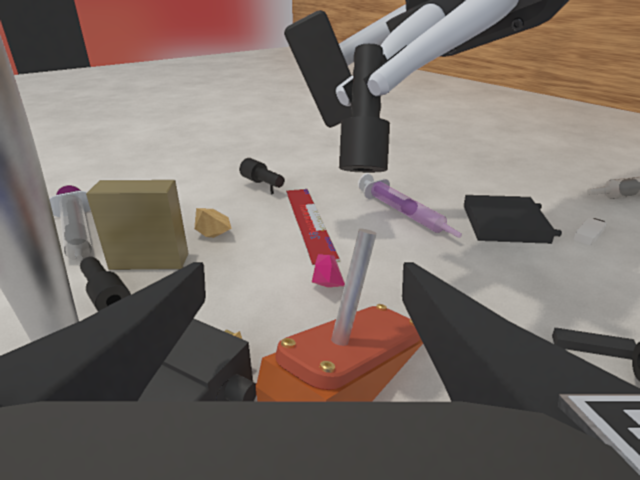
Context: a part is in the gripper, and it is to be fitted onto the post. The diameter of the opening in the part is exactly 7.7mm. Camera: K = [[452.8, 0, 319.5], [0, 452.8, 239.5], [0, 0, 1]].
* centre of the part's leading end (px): (363, 169)
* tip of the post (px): (367, 231)
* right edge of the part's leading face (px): (387, 170)
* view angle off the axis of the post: 79°
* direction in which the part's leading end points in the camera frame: [-0.05, 1.00, 0.02]
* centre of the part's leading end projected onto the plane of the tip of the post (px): (348, 230)
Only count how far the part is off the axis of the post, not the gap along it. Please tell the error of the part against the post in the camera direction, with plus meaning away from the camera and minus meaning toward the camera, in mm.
-6.7 mm
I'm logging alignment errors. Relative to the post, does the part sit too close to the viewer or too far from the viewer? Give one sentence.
It sits too close to the viewer.
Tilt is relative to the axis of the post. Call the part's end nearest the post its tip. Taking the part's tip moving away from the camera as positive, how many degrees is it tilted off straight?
-12°
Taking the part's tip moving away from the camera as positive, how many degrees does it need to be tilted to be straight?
12°
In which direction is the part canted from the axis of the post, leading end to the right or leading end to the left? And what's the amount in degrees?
right, 11°
